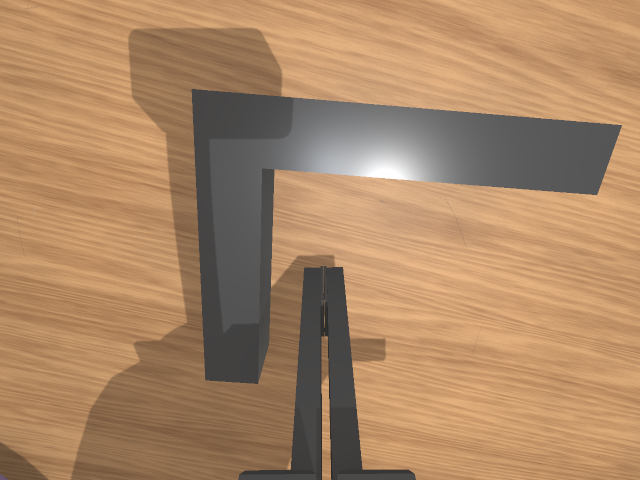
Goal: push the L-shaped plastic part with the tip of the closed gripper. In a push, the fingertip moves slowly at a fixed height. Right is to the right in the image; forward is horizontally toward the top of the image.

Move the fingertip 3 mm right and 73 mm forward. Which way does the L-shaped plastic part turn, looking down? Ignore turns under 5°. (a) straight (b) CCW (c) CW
a
